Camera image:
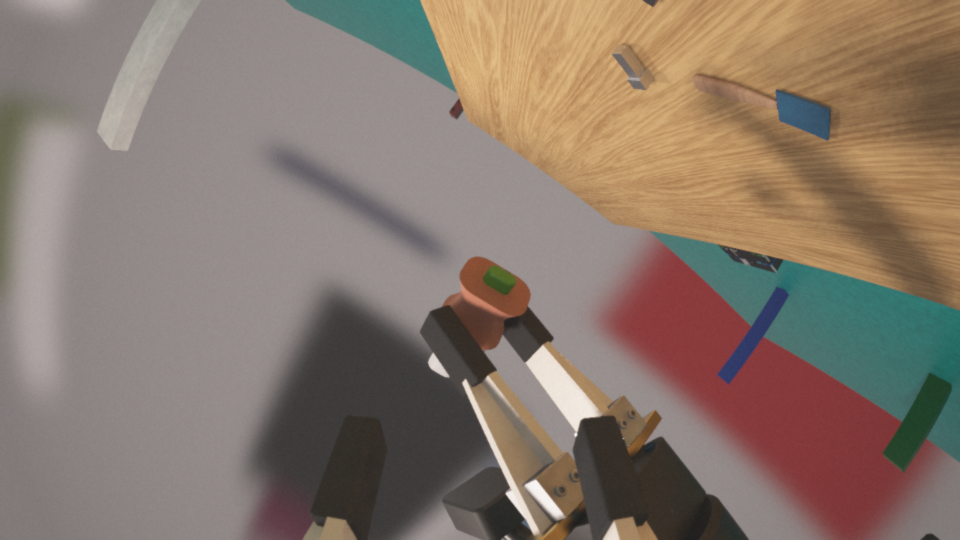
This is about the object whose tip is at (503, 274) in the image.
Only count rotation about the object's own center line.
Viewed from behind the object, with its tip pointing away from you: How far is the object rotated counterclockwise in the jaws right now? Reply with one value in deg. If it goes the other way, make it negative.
-31
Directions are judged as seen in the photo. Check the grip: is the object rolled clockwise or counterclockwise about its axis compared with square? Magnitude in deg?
counterclockwise, 31 degrees
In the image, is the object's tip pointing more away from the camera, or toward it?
toward
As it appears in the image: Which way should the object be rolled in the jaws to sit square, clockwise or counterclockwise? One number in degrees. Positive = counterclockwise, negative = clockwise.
-31
